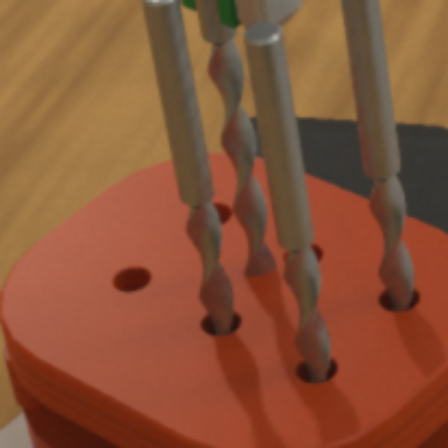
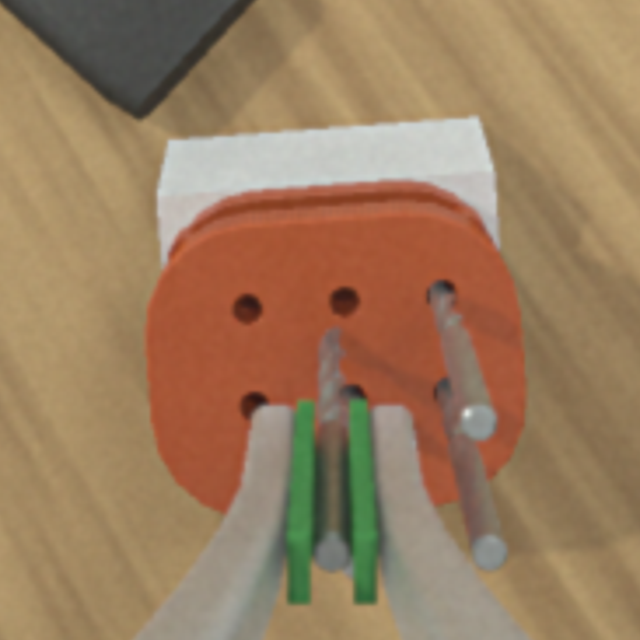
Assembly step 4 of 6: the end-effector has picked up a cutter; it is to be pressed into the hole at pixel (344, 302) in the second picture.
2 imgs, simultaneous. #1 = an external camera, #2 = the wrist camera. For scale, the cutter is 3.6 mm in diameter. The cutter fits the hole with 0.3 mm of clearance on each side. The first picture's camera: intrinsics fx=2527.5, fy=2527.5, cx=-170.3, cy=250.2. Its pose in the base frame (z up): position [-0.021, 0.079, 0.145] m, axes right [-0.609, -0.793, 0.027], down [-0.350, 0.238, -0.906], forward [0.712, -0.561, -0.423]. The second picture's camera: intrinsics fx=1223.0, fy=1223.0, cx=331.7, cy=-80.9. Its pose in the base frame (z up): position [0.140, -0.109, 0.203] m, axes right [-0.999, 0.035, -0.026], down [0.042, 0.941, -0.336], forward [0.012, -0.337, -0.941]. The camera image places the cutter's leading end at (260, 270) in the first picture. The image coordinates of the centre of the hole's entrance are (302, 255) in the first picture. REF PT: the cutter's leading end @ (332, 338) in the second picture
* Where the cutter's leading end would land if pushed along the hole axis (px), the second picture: (332, 337)
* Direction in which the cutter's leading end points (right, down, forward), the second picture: [0.00, 0.00, 1.00]
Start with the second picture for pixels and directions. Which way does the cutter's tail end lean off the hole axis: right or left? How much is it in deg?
0 deg
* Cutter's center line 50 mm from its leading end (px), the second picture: (332, 519)
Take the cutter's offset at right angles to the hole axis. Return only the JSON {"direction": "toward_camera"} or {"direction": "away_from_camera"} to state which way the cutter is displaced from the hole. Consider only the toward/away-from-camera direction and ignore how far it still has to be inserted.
{"direction": "away_from_camera"}
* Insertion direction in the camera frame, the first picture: [0.23, 0.77, 0.60]
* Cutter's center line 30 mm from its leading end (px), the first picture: (221, 44)
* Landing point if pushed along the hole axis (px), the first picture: (260, 271)
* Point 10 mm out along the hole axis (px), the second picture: (345, 327)
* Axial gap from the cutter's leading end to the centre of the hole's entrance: 0.2 mm
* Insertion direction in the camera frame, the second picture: [0.00, 0.00, 1.00]
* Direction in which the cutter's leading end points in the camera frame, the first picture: [0.23, 0.77, 0.60]
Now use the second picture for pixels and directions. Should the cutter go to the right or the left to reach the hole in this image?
The right
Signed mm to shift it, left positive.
-1.8 mm
